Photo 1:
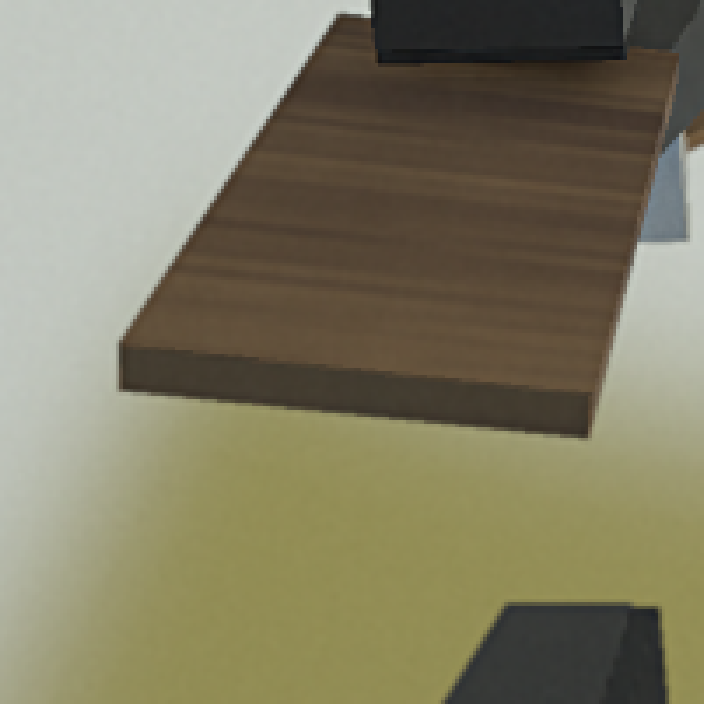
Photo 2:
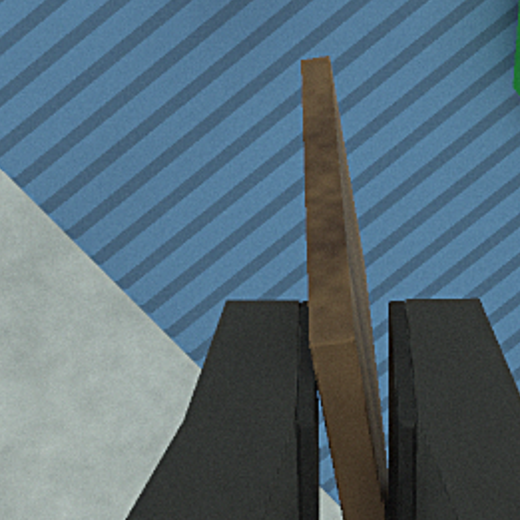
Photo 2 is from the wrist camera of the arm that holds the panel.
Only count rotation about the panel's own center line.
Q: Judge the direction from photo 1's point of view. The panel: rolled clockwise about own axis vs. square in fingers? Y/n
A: Yes
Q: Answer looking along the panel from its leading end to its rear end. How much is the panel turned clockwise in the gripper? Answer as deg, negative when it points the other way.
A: +8
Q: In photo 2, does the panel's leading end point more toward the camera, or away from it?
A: Away
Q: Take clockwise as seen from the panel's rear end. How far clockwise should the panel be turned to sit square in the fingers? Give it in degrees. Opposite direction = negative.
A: +8
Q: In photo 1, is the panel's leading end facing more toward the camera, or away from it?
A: Toward
